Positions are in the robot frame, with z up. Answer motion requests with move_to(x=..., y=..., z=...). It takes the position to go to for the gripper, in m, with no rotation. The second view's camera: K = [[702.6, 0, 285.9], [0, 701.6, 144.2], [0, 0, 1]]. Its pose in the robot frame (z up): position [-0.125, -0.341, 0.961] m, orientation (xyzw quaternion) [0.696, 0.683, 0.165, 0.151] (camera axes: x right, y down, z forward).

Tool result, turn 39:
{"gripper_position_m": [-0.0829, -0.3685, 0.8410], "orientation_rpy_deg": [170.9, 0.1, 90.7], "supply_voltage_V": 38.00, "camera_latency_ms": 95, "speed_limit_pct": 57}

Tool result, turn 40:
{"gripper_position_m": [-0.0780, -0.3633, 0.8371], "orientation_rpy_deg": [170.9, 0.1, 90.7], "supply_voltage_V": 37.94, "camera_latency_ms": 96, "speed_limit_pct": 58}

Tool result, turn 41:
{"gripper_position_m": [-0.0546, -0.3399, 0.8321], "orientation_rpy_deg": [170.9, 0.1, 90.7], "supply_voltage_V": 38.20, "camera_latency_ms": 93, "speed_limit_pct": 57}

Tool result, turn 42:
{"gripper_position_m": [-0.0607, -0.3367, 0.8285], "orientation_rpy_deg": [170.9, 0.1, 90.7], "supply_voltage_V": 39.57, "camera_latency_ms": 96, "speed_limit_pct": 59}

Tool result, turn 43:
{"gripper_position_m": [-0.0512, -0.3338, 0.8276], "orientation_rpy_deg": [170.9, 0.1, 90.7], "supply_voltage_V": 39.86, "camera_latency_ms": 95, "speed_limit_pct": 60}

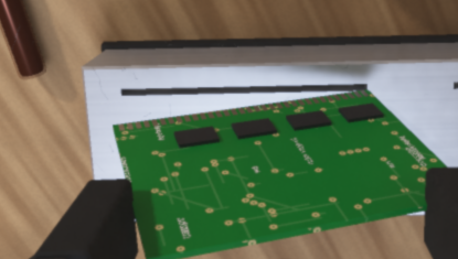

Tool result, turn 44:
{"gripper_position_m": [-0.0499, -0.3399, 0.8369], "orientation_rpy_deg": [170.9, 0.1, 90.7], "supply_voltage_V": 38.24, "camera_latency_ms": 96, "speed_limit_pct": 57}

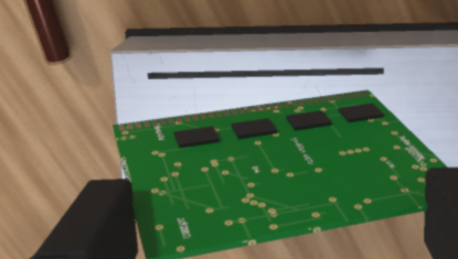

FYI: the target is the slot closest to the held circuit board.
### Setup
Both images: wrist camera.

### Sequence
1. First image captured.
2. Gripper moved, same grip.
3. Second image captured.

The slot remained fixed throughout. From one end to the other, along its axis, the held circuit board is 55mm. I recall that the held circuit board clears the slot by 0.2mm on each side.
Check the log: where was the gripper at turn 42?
[-0.0607, -0.3367, 0.8285]
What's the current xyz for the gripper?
[-0.0499, -0.3399, 0.8369]
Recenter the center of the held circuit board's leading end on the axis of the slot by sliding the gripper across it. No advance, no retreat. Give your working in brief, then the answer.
Now at [-0.0499, -0.3399, 0.8369]
Move by [-0.0043, 0.0049, -0.0007]
x: -0.0499 - 0.0043 = -0.0542
y: -0.3399 + 0.0049 = -0.3350
z: 0.8369 - 0.0007 = 0.8362
Answer: move_to(x=-0.0542, y=-0.3350, z=0.8362)
